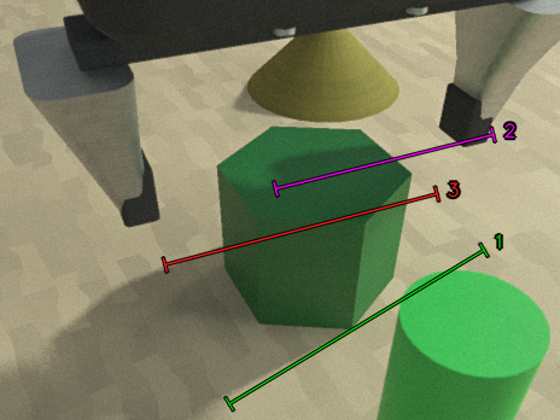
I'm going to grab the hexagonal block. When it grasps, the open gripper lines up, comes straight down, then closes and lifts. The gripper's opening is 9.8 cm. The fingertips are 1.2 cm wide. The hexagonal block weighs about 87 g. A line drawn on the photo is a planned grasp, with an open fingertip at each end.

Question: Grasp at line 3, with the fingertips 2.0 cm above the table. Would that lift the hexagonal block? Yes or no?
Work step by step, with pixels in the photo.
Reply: Open fingertips: (165, 264) and (436, 194)
Way in: clear.
The fingers overlap it by 2.2 cm from their tips.
Width at the pads: 5.1 cm
Once gripped, the pads press on it head-on.
Weight: about 87 g
Center of mass: (310, 225), 0.0 cm horizontally from the middle of where it's gripped
The pads can hold that.
Answer: Yes
